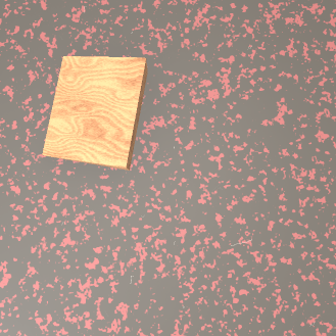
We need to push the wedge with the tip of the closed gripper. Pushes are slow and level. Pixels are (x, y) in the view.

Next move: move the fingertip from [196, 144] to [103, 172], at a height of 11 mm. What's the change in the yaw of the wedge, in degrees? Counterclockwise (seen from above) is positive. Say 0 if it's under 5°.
-28

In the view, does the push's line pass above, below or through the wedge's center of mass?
Below it

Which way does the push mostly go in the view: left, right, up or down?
left
